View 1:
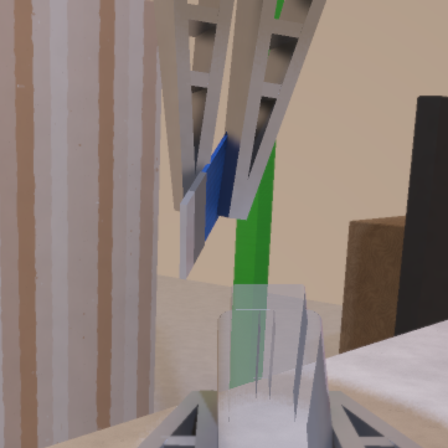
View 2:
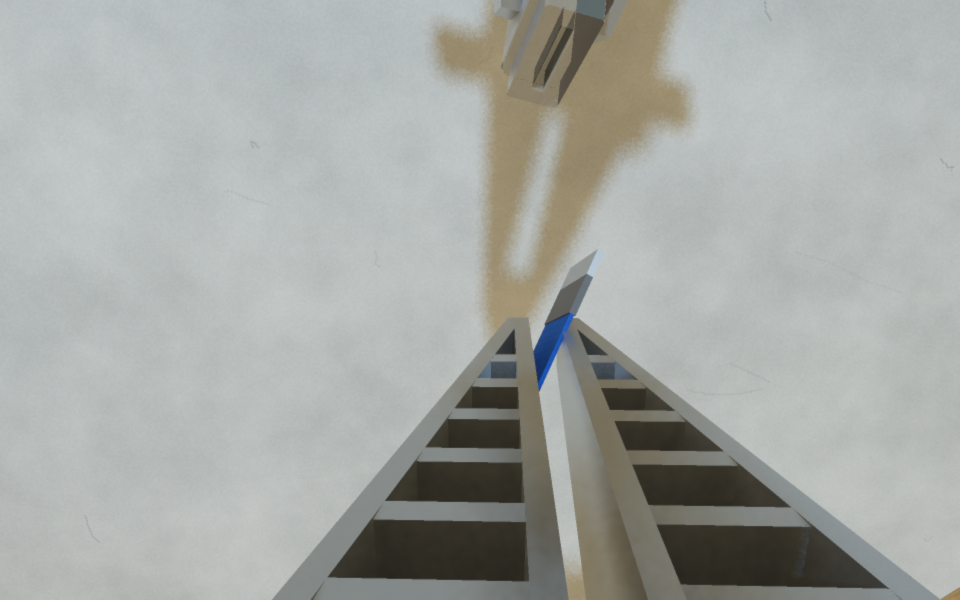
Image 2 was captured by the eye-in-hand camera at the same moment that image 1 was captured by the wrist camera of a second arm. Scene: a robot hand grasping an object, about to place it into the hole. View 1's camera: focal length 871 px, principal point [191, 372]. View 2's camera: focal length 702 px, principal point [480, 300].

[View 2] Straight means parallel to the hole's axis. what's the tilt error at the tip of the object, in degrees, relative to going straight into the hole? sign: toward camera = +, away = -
+6°

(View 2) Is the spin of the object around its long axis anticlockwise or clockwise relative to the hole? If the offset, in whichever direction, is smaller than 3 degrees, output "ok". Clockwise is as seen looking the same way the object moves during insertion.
ok

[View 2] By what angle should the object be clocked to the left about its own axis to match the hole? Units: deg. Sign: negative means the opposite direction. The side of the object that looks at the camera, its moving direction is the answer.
0

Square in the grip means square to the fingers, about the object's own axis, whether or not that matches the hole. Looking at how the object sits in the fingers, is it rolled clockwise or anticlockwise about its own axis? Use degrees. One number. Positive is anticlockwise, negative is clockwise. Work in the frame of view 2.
-13

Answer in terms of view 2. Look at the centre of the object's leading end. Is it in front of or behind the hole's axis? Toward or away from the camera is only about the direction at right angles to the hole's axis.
behind

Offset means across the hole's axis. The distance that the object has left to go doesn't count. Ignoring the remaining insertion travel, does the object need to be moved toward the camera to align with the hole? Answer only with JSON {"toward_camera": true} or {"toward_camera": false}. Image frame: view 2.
{"toward_camera": true}

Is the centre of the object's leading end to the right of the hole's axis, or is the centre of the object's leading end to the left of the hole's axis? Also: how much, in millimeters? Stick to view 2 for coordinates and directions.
7.9 mm right

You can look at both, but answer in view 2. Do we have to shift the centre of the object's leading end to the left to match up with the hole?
yes

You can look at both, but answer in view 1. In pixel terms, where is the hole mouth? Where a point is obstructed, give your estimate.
[264, 342]

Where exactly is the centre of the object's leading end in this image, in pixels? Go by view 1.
[183, 243]

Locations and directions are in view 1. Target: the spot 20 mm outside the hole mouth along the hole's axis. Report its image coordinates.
[259, 229]

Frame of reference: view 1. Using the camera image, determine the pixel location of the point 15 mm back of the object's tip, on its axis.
[211, 194]

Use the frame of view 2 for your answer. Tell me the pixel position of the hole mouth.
[551, 61]

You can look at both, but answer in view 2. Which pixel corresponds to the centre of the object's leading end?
[586, 260]

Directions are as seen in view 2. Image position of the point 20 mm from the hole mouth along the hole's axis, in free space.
[538, 178]

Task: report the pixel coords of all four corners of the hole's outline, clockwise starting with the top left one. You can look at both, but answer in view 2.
[561, 27], [573, 31], [542, 91], [532, 88]

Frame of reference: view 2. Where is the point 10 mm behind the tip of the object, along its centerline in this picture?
[558, 320]

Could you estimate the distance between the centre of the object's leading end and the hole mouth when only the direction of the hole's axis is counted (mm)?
26.3

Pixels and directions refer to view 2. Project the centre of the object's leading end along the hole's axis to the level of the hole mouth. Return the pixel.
[598, 112]

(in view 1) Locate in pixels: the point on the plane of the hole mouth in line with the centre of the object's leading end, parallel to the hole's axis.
[178, 384]
